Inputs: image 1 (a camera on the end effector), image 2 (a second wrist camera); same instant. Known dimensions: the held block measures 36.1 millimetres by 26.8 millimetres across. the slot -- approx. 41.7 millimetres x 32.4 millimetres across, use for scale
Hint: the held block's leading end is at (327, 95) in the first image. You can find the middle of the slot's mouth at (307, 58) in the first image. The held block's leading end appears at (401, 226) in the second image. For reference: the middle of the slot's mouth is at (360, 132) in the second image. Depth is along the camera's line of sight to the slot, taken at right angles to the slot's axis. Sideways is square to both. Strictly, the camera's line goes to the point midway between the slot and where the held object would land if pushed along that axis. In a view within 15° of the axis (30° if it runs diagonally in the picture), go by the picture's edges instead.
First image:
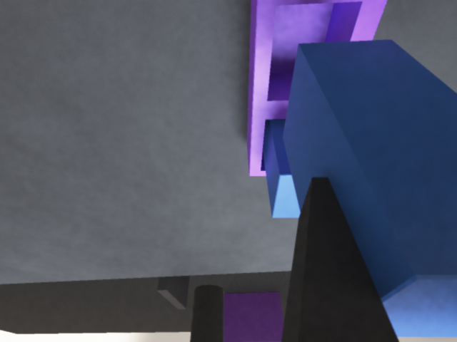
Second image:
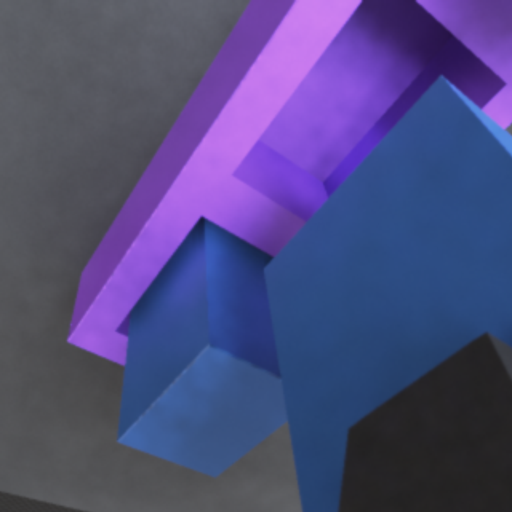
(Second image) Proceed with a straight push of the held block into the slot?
Yes. It's lined up and straight, so push it straight in.
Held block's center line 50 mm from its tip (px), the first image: (394, 222)
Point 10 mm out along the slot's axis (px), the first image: (313, 68)
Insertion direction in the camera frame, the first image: [0.01, -0.73, 0.69]
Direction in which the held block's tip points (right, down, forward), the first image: [0.01, -0.73, 0.69]
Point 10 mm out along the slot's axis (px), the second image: (372, 155)
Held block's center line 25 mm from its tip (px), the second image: (454, 333)
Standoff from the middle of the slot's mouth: 32.3 mm
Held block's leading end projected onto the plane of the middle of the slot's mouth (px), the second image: (358, 137)
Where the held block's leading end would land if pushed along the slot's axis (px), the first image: (307, 56)
